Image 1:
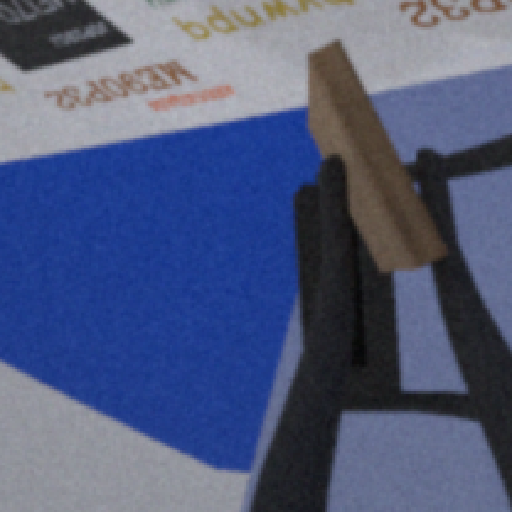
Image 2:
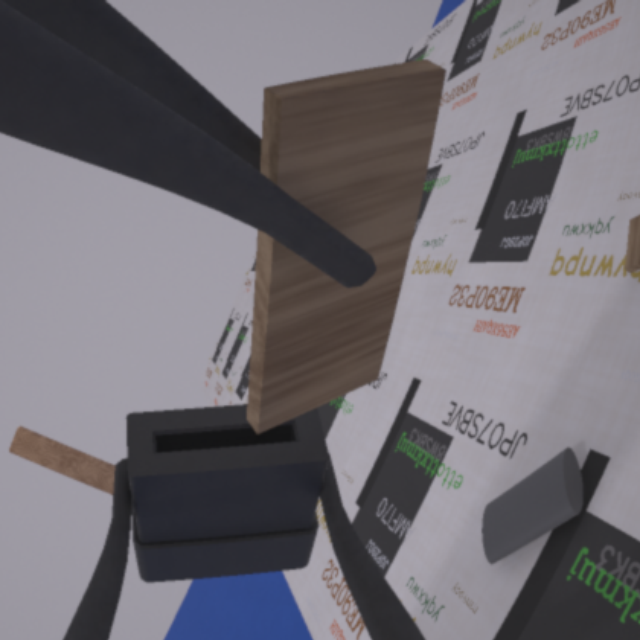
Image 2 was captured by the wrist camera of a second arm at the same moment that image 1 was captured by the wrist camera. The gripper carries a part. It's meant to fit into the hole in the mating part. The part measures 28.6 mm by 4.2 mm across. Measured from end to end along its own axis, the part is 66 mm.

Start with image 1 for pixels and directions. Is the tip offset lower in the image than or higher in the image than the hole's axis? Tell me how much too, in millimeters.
higher, 17.2 mm

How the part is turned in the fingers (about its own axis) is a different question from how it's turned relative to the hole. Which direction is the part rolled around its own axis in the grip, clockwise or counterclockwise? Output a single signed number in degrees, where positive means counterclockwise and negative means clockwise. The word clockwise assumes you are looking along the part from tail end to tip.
23

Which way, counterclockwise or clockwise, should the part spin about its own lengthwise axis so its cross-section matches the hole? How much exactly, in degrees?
clockwise, 23°
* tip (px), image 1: x=354, y=193
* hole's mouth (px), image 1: x=350, y=290
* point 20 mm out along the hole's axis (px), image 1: x=354, y=292
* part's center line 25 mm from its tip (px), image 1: x=361, y=182
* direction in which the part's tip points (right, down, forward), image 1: [-0.01, 0.25, 0.97]
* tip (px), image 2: x=314, y=399
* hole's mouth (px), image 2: x=225, y=436
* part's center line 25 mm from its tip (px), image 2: x=330, y=303
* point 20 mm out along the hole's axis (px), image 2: x=227, y=370
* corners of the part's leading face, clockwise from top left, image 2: x=246, y=419, x=365, y=366, x=378, y=379, x=257, y=434
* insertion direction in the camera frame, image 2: [0.02, 0.68, 0.73]
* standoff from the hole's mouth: 11.6 mm
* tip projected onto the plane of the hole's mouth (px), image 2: x=308, y=435
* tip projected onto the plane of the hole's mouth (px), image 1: x=352, y=198
